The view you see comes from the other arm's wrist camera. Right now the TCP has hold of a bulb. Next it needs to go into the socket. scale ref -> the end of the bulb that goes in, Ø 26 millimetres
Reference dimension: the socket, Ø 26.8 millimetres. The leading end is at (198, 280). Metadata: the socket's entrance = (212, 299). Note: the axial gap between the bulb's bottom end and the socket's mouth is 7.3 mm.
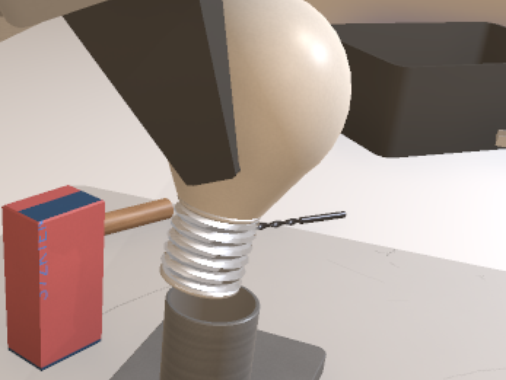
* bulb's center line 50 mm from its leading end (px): (242, 120)
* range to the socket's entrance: 25.5 cm
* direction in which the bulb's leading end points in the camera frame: [-0.22, 0.86, 0.45]
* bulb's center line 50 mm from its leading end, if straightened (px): (213, 119)

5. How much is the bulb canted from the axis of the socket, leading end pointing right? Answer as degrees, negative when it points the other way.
-9

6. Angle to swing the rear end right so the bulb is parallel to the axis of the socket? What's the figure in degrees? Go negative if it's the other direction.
-9

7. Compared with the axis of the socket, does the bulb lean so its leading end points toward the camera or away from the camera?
toward

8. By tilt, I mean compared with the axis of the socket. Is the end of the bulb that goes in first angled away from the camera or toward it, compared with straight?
toward

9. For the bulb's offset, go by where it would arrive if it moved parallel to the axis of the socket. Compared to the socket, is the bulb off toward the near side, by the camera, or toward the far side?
Toward the near side, 1.6 mm.

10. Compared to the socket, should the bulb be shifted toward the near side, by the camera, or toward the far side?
Toward the far side, 1.6 mm.
